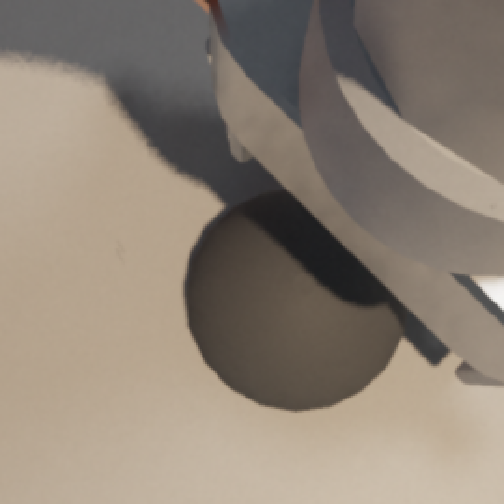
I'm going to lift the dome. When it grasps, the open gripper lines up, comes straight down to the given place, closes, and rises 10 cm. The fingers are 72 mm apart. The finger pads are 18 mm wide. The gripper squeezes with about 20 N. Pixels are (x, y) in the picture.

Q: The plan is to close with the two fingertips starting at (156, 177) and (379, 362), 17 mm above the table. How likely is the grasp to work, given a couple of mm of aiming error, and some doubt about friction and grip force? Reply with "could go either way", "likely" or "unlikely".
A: could go either way
